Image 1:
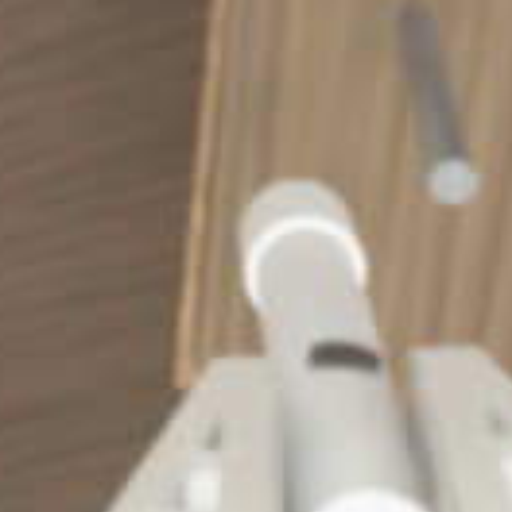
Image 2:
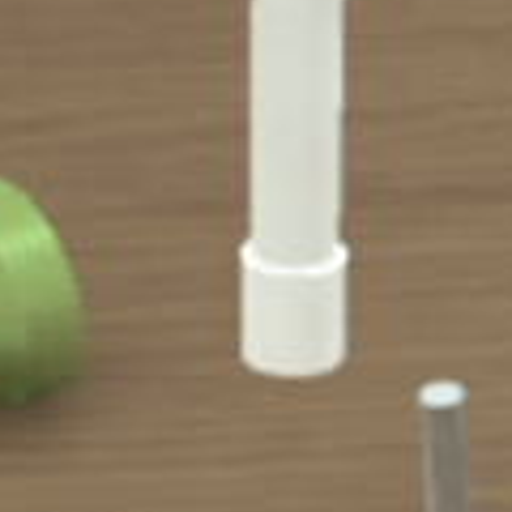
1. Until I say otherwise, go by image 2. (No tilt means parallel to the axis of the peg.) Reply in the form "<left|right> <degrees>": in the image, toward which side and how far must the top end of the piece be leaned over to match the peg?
left 5
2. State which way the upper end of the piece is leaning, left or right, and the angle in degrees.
Right, 5 degrees
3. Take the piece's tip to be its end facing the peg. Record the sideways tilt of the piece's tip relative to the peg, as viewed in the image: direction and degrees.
Left, 5°
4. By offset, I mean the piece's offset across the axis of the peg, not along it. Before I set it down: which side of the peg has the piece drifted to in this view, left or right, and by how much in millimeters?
Left, 17.2 millimeters
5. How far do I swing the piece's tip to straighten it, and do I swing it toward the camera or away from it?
6°, away from the camera
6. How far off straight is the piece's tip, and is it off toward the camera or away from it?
6°, toward the camera
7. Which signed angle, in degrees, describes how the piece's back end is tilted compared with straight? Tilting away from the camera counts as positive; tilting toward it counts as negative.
+6°
